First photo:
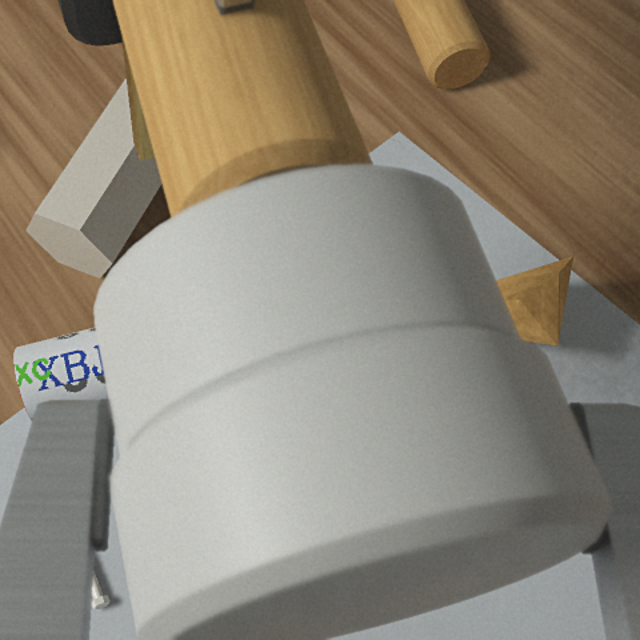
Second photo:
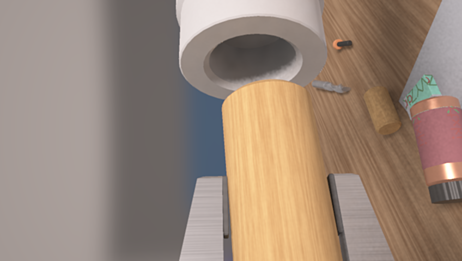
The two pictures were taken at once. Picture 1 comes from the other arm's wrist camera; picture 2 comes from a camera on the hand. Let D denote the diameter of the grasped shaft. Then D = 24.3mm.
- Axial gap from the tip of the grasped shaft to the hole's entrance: 9.3 mm
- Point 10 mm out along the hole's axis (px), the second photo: [254, 97]
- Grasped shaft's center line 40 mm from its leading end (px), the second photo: [285, 249]
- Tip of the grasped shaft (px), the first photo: [281, 223]
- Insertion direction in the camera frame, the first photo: [0.23, 0.87, -0.45]
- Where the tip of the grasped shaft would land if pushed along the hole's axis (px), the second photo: [263, 71]
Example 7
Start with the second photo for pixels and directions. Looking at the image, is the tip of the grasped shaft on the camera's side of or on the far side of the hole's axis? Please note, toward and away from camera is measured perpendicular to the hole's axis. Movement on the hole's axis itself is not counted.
Far side
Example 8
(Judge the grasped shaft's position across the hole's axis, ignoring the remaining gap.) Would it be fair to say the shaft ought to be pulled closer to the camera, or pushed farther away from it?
pulled
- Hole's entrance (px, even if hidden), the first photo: [282, 283]
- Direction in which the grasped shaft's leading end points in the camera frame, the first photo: [0.24, 0.84, -0.49]
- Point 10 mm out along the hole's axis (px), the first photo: [259, 207]
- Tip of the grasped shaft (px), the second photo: [265, 99]
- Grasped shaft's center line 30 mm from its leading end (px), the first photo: [220, 44]
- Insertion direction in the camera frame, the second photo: [-0.03, -0.90, 0.43]
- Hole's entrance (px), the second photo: [252, 66]
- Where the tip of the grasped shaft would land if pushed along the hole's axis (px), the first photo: [303, 292]
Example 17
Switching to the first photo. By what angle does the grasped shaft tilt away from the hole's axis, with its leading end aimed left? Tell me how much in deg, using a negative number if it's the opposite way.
-1
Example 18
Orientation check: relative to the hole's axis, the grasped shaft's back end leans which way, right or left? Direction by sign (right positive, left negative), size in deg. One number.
-1
